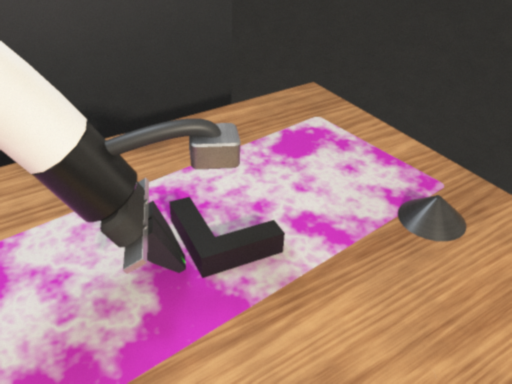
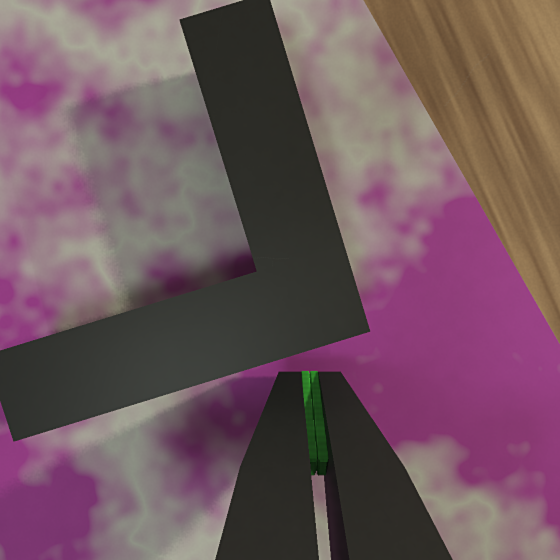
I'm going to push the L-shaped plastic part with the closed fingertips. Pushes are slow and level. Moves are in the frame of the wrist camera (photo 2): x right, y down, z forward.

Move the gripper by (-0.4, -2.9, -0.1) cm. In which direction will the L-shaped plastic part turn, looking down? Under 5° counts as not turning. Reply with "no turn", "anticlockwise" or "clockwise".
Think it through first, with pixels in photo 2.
The push goes from (308, 378) to (294, 280).
In photo 2, it goes mostly up.
The center of mass is at (220, 259). Projected to the push's height, it's at (224, 260).
The push's line passes right of the center of mass.
Pushing up, right of the center of mass, turns it counterclockwise.
Answer: anticlockwise
